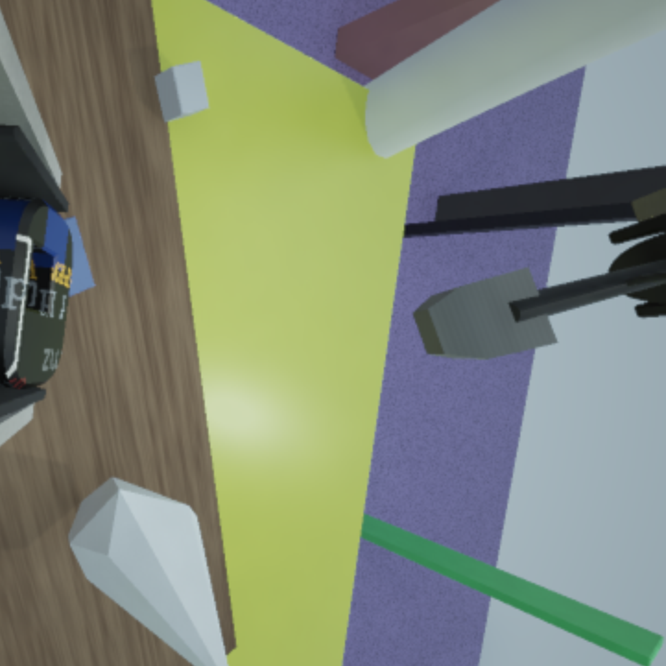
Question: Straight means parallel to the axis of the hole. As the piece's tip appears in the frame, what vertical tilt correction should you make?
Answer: Tip tilted up
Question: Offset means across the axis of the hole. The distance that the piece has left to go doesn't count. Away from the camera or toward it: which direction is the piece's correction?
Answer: Toward the camera.
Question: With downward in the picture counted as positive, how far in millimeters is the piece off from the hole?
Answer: +3 mm
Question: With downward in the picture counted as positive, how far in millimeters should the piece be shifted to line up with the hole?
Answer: -3 mm
